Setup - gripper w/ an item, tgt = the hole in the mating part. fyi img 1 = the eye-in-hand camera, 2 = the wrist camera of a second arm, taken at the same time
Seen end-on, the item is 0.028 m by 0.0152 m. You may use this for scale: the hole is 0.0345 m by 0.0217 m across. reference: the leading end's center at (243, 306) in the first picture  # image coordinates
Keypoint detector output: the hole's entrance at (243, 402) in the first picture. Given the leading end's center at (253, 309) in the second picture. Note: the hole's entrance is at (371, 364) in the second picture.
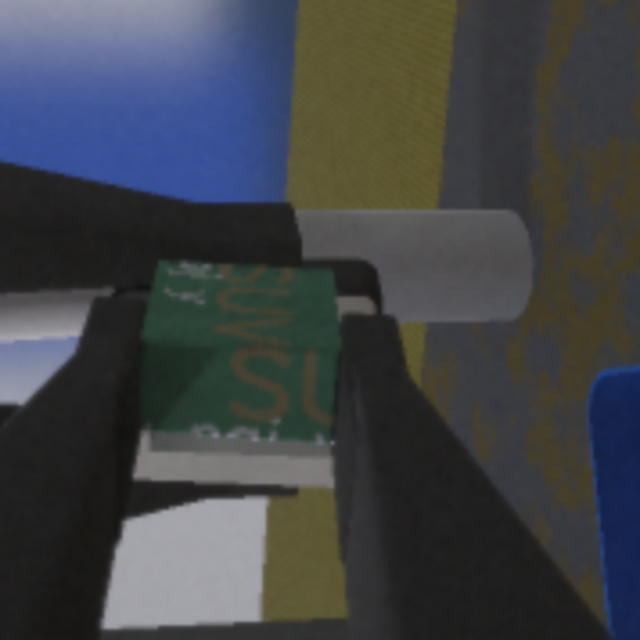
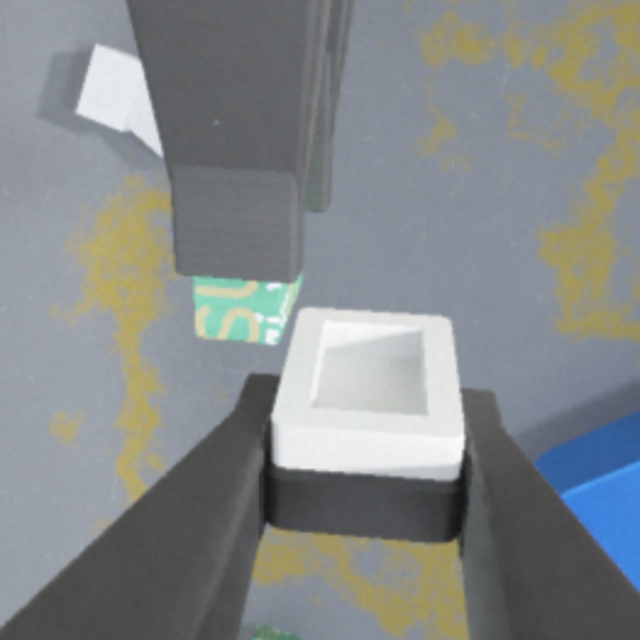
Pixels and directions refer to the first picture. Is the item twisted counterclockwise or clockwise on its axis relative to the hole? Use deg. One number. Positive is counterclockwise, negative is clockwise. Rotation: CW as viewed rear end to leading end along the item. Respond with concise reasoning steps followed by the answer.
Across its leading end, its midline runs from (162, 301) to (325, 311)
Matched to the hole, that would run from (162, 304) to (325, 308)
So it's rolled about 2° clockwise
Answer: -2
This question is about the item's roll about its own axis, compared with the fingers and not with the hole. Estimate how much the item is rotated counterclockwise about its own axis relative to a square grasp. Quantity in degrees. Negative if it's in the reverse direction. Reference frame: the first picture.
1
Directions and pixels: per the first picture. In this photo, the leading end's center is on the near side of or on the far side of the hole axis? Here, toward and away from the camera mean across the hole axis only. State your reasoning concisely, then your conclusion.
The first picture: leading end at (243, 306), hole at (243, 402)
The second picture: leading end at (253, 309), hole at (371, 364)
Let g be the gap along the axis, d the offset away from the first picture's camera, and s the offset to the right in the first picture
s ≈ -1.2 mm
In the first picture it looks -15.3 mm out along the axis: 0.51 g + 0.86 d = -15.3
In the second picture it looks 9.1 mm out along the axis: 0.86 g - 0.03 d + 0.5 s = 9.1
Solving: g = 10.4 mm, d = -24.0 mm
Answer: Near side
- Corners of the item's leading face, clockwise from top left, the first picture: (163, 263), (328, 272), (322, 349), (161, 339)
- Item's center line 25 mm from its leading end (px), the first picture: (239, 383)
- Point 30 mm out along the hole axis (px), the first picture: (236, 503)
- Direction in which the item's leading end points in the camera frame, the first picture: [0.10, -0.34, 0.93]
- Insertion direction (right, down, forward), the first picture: [0.11, -0.34, 0.93]
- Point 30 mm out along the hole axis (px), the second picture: (380, 223)
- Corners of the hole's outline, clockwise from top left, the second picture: (324, 321), (423, 328), (428, 416), (308, 407)
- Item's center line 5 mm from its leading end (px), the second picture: (252, 286)
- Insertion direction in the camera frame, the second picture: [-0.02, 0.90, 0.43]
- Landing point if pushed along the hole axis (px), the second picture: (253, 354)
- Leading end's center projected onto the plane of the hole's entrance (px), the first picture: (245, 279)
